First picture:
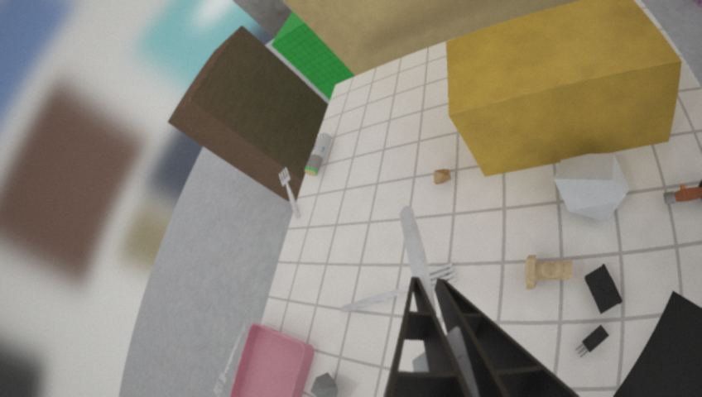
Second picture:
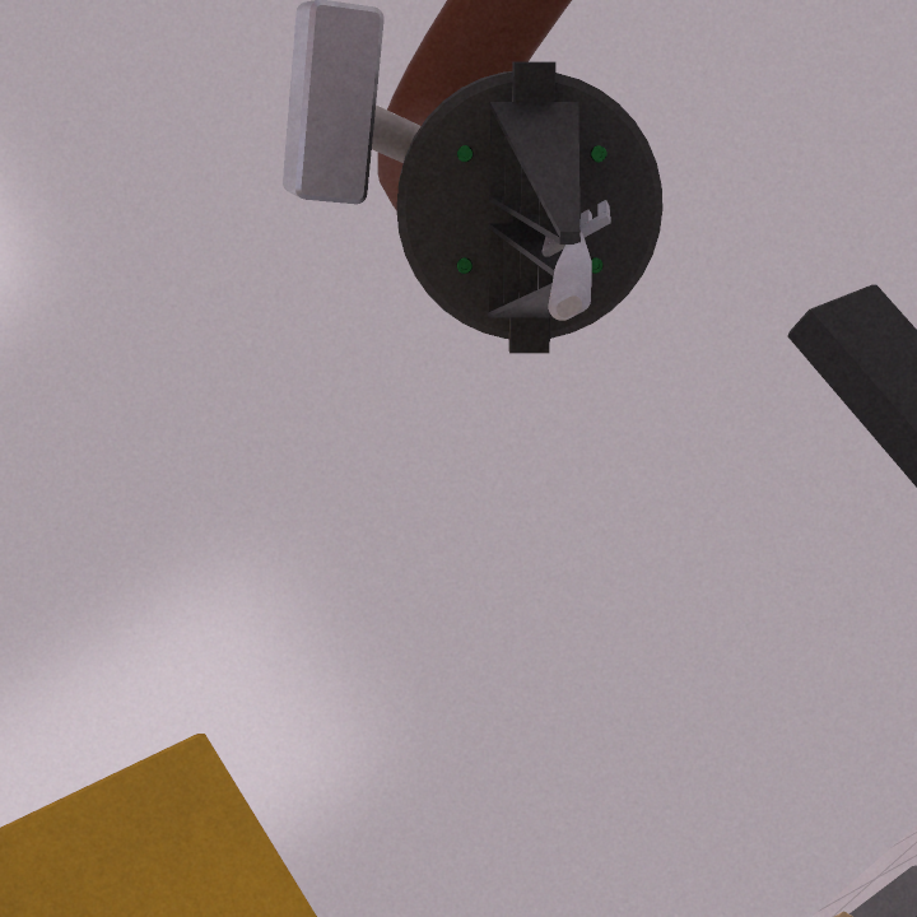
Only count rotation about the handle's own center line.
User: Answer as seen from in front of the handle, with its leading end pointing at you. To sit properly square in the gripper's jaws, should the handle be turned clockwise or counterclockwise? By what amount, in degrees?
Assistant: clockwise, 30 deg
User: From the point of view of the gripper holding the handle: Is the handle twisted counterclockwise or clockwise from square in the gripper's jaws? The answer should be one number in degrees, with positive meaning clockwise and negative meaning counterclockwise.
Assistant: 30
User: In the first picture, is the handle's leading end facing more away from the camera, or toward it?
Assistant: away
